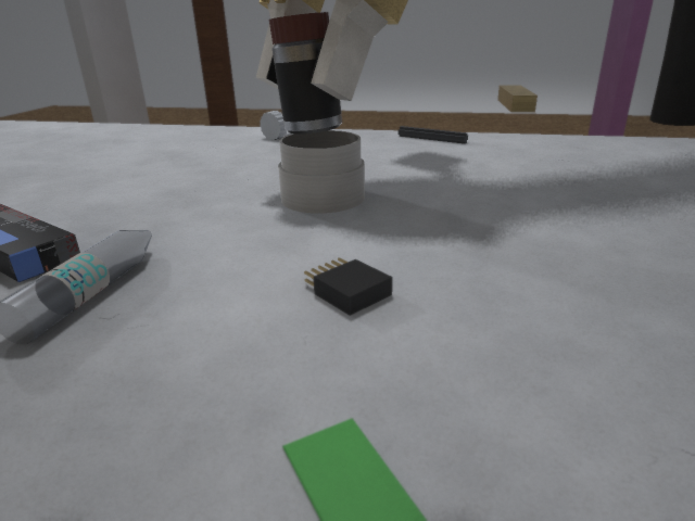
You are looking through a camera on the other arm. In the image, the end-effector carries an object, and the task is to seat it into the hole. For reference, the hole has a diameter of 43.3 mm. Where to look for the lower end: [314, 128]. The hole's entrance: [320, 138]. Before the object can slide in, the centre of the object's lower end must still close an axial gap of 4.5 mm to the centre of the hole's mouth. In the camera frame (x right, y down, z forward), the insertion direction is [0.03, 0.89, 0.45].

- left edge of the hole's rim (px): [282, 140]
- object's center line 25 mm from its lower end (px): [307, 83]
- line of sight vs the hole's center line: 77°
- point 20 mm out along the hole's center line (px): [318, 102]
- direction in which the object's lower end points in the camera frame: [0.11, 0.91, 0.41]
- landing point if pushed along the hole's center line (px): [314, 136]
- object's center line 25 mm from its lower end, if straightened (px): [311, 82]
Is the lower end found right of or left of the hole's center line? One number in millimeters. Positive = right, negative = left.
-3
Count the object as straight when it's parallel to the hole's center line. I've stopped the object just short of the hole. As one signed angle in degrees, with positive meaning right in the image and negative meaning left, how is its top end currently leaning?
-5°
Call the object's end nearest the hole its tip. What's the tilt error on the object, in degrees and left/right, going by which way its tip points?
5° right
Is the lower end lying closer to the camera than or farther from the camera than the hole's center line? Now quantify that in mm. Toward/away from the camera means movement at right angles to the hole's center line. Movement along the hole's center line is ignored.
Can't tell exactly from this view: probably between 5 mm farther and 17 mm farther. A closer look or another angle would help.
